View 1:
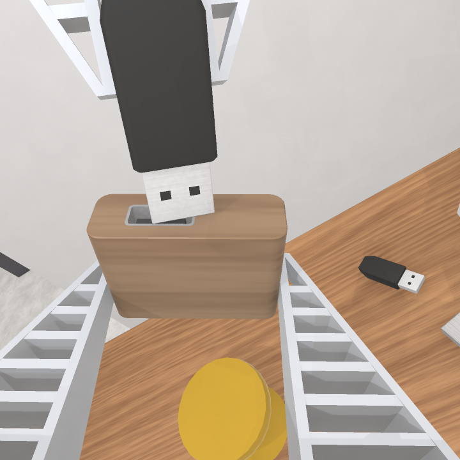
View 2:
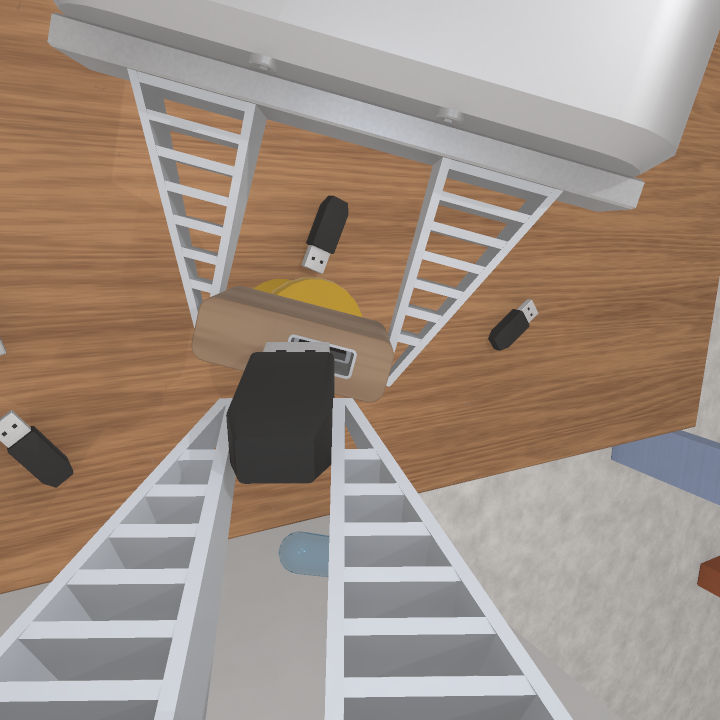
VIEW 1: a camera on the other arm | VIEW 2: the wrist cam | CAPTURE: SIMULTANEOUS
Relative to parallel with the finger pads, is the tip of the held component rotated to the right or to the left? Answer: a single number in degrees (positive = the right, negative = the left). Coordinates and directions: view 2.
0
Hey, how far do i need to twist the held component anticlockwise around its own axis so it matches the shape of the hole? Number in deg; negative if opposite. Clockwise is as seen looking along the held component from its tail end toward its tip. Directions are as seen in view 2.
-15
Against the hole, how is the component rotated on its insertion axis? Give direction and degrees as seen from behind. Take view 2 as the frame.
Anticlockwise 15°
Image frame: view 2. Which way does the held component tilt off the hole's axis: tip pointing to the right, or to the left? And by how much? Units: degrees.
0°
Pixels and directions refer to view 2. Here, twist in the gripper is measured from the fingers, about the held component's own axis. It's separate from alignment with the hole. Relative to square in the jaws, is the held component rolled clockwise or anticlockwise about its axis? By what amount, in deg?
0°
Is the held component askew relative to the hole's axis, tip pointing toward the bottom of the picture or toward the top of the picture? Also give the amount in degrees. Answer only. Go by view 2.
Up, 10°
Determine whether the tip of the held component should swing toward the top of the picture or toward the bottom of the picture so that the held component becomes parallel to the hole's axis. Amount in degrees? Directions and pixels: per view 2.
Down, 10°
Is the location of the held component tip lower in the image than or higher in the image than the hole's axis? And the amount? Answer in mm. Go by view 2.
Higher, 1 mm
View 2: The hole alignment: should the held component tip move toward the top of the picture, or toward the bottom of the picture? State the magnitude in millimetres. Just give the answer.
Down, 1 mm
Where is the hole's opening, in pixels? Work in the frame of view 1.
[161, 215]
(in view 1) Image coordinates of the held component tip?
[182, 212]
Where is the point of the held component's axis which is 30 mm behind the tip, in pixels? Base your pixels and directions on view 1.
[156, 45]
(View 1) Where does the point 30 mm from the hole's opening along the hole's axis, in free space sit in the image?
[132, 60]
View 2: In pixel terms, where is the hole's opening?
[320, 356]
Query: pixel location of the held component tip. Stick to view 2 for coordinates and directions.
[298, 352]
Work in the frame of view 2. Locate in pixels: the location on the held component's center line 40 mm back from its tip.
[275, 459]
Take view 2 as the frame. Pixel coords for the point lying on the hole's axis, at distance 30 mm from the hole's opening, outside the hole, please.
[309, 396]
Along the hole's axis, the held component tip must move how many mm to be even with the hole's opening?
1 mm
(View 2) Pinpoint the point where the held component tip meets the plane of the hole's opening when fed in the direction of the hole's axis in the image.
[298, 352]
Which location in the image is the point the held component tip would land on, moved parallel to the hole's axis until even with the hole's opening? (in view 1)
[182, 214]
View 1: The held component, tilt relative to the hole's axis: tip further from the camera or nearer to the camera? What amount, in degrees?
Nearer, 10°
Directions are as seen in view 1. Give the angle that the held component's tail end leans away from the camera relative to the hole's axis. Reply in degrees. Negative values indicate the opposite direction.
10
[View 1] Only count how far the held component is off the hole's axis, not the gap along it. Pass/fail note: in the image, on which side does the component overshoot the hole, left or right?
Right
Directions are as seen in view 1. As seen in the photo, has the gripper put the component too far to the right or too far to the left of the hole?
It has put it too far to the right.
